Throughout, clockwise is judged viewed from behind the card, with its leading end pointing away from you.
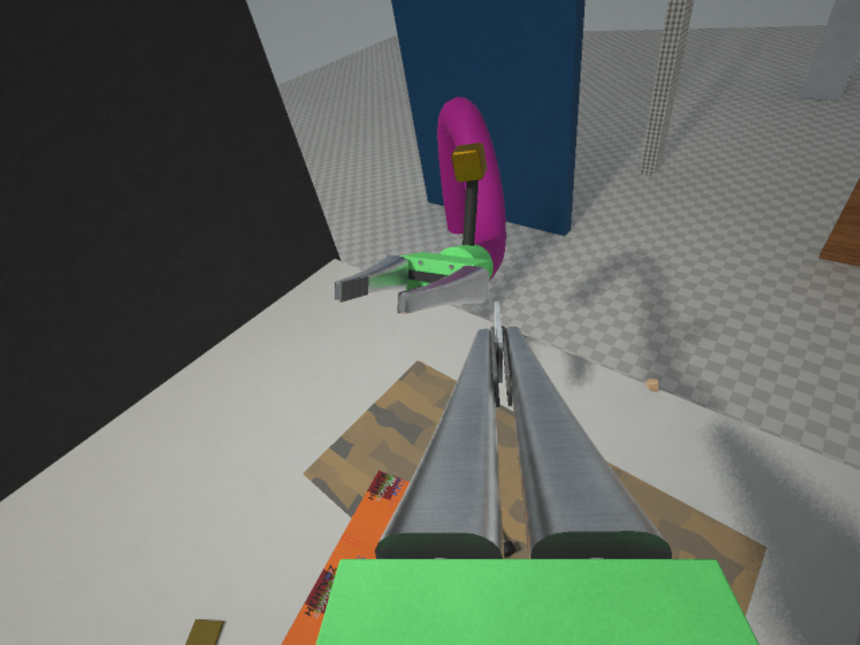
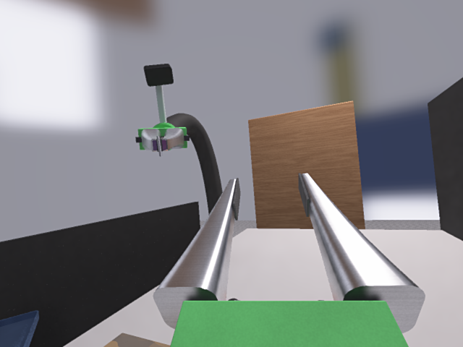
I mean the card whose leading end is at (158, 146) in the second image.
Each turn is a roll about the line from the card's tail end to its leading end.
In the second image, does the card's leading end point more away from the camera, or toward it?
Toward
